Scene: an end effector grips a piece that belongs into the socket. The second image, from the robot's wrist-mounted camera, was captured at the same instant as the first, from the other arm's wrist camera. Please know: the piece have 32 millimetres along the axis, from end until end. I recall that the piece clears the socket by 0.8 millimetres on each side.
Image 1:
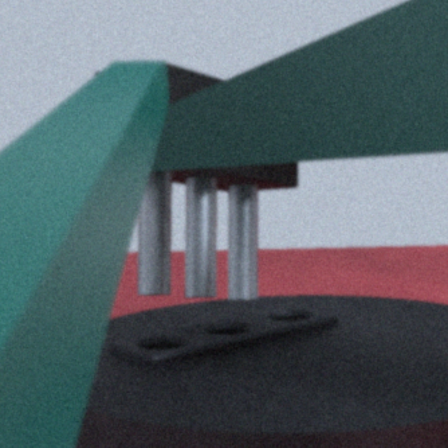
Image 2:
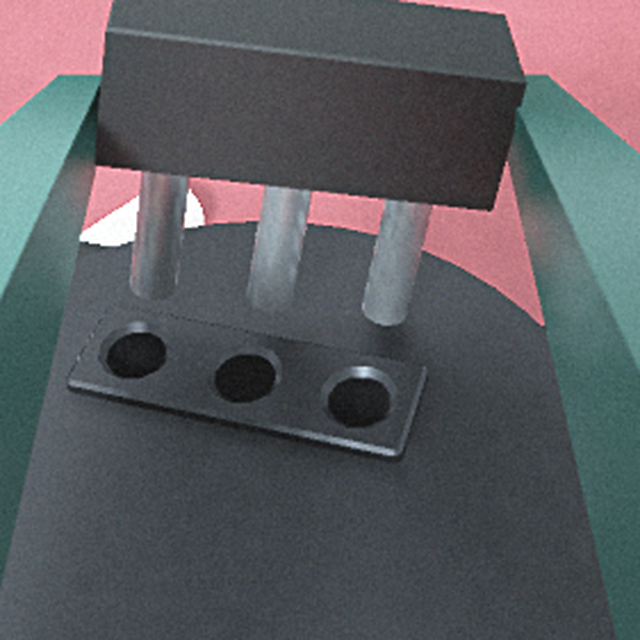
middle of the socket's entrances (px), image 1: (228, 328)
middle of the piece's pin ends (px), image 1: (200, 297)
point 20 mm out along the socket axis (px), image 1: (227, 194)
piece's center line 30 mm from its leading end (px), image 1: (202, 102)
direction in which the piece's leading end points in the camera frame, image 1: [0.02, 0.98, -0.19]
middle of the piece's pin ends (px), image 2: (269, 297)
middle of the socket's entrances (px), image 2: (244, 372)
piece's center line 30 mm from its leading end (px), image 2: (313, 43)
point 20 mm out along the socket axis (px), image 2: (221, 229)
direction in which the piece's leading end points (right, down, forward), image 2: [-0.15, 0.85, 0.50]
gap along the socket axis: 3 mm
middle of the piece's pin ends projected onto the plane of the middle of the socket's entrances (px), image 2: (272, 320)
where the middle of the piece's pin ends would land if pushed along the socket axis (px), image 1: (200, 319)
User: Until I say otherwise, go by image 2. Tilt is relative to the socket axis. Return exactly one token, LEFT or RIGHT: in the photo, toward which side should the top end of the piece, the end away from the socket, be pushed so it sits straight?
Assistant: LEFT
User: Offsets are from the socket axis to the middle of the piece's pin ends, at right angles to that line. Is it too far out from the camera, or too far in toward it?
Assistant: Too far out from the camera, 6 mm.
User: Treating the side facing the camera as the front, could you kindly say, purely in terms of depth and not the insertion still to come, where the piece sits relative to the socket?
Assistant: Behind it
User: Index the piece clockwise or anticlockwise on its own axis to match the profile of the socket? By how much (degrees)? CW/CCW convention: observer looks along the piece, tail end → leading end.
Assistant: clockwise, 18.5°
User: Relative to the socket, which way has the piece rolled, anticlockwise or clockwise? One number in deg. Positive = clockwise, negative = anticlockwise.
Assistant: -18.5
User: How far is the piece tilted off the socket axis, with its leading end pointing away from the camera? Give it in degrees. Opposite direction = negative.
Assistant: -6.0
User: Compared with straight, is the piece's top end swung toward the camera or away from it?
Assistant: The top end is swung away from the camera.
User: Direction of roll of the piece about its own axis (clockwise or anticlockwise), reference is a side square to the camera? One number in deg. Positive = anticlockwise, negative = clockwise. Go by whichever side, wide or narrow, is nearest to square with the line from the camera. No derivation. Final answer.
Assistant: +5.8
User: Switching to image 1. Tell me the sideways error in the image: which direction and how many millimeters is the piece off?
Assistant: Left, 4 mm
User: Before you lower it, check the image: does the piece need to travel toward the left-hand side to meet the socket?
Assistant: No
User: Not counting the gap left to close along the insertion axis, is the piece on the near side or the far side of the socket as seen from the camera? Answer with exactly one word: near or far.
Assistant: far
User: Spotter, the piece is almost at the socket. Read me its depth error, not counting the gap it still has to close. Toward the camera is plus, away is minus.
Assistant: -6 mm
